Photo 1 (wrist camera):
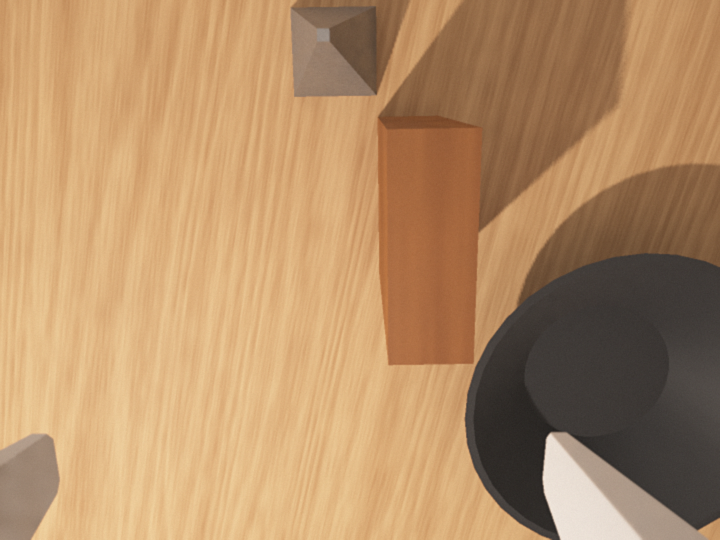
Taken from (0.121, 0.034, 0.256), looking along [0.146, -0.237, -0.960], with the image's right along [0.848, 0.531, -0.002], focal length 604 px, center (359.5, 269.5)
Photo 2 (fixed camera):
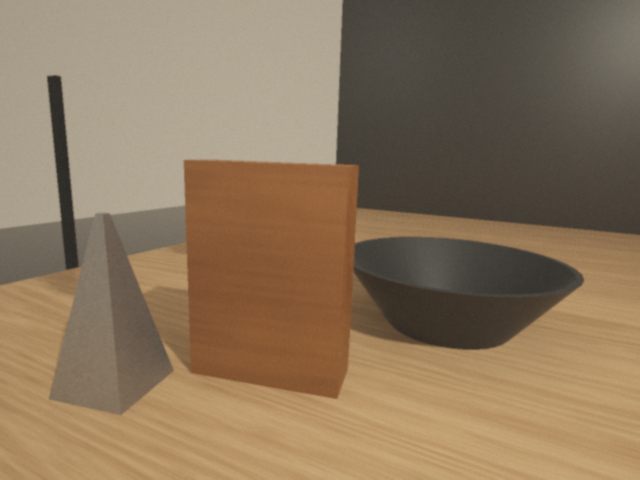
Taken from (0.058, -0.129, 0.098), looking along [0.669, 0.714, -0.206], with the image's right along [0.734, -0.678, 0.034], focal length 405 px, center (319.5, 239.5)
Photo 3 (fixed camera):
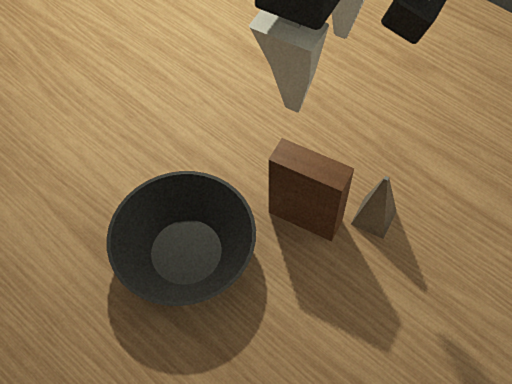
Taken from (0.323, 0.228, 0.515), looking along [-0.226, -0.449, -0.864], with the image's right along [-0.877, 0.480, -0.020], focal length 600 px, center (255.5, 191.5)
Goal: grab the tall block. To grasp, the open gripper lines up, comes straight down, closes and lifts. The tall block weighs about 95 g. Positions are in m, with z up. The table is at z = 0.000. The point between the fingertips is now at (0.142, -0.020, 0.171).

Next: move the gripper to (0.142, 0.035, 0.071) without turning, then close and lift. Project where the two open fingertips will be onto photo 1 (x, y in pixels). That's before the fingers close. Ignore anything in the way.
(291, 130) and (555, 129)

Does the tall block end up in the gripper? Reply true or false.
true

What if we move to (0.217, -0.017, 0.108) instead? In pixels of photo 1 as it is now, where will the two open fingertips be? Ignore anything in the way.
(415, 444) and (699, 444)
